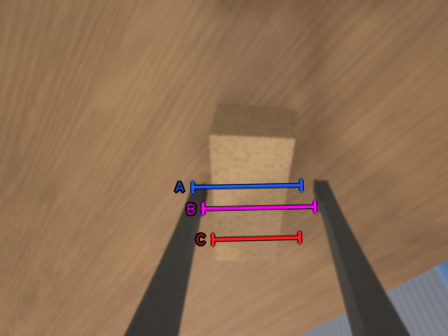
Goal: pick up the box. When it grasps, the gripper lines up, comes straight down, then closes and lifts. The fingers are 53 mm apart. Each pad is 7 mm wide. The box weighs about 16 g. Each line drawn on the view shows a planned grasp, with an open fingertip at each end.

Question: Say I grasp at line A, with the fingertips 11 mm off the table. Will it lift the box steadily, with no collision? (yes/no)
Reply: yes
